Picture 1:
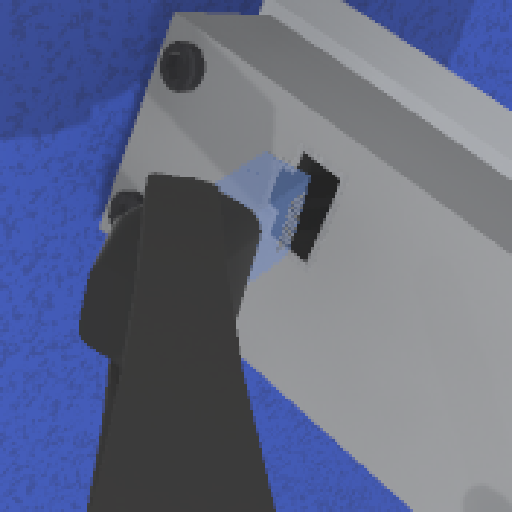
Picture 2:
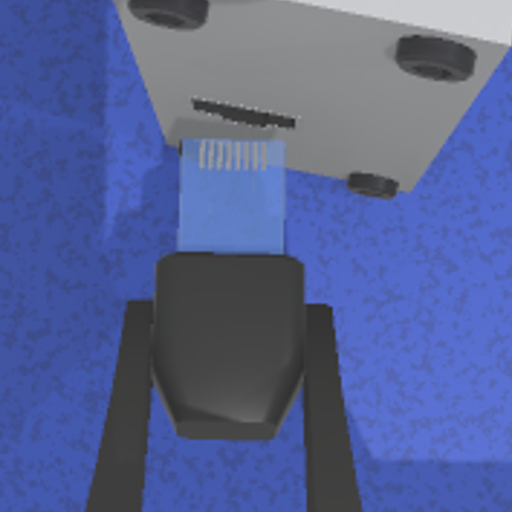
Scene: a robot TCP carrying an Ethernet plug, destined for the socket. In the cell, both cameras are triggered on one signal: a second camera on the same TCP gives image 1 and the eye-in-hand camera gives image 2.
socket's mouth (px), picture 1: (305, 207)
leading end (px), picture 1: (277, 203)
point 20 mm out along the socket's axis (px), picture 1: (187, 219)
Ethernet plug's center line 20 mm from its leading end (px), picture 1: (184, 267)
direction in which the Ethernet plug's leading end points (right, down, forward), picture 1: [0.56, -0.36, 0.75]
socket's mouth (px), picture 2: (243, 114)
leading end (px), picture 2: (233, 150)
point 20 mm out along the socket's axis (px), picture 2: (208, 284)
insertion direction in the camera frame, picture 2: [0.20, -0.98, 0.09]
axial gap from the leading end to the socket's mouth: 4.2 mm
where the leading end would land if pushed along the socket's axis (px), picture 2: (240, 115)
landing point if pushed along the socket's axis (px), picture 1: (300, 200)
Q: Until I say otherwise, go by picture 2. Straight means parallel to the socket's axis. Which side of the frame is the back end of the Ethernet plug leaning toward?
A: Right
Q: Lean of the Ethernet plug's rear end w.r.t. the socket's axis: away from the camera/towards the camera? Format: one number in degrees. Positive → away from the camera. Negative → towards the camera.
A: -17
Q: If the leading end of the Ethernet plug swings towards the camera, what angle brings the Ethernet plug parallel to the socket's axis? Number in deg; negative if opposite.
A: 17
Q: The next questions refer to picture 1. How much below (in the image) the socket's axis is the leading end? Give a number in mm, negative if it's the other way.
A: -0.9
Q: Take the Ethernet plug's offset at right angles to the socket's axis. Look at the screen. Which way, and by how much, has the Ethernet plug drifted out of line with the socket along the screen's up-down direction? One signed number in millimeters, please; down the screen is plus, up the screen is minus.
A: -0.9 mm
